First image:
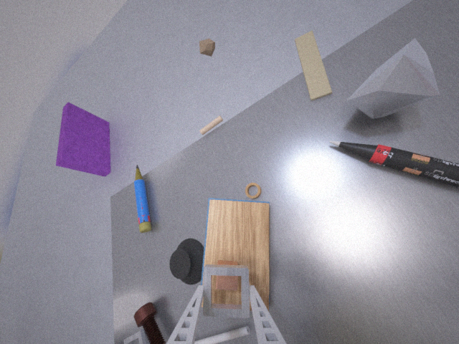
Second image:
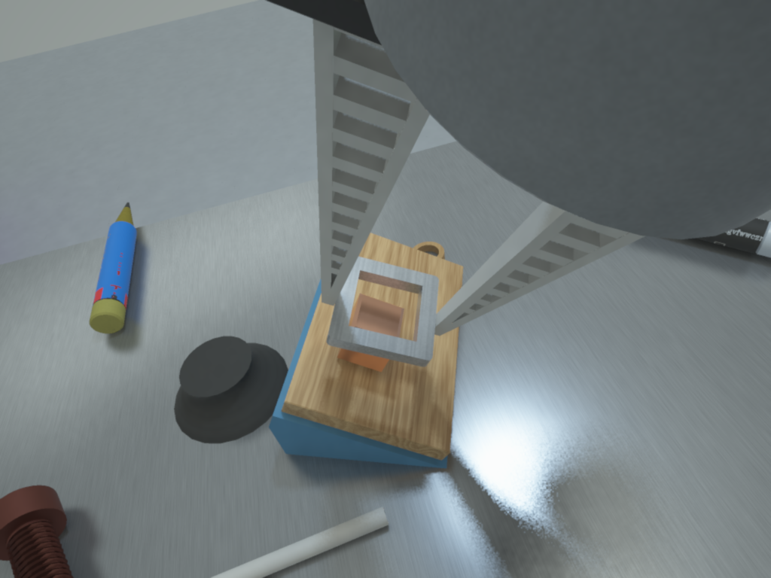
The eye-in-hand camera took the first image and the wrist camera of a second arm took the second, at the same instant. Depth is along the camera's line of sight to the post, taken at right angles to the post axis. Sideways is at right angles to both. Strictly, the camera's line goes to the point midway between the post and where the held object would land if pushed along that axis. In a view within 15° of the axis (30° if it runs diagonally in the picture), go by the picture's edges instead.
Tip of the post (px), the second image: (379, 316)
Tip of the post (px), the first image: (227, 278)
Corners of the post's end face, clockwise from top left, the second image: (363, 294), (401, 307), (396, 340), (355, 326)
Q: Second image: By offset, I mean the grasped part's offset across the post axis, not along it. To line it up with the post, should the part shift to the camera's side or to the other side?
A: the other side
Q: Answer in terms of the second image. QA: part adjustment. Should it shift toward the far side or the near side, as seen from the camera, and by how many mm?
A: Far side, 5 mm
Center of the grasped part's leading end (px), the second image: (383, 312)
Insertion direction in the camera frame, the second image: [-0.31, 0.61, 0.73]
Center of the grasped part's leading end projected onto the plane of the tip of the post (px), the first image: (226, 284)
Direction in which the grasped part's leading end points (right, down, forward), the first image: [0.07, 0.13, 0.99]
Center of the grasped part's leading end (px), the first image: (226, 288)
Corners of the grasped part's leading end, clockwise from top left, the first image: (205, 264), (248, 265), (249, 313), (204, 311)
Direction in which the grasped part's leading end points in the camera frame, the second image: [-0.23, 0.54, 0.81]
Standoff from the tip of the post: 9 mm
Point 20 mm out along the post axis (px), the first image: (227, 287)
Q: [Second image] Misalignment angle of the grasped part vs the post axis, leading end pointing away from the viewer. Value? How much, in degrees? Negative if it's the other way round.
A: +7
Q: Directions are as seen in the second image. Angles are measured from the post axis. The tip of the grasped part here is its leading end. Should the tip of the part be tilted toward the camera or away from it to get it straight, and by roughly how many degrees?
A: Toward the camera, 7°
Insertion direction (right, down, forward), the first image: [0.00, 0.24, 0.97]
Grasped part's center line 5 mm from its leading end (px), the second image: (386, 306)
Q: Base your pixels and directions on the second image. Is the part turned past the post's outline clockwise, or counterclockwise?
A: counterclockwise
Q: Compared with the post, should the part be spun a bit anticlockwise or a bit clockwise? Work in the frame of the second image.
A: clockwise
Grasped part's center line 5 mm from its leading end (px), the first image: (226, 291)
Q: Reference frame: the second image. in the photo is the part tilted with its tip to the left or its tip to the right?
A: right
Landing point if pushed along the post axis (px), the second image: (376, 325)
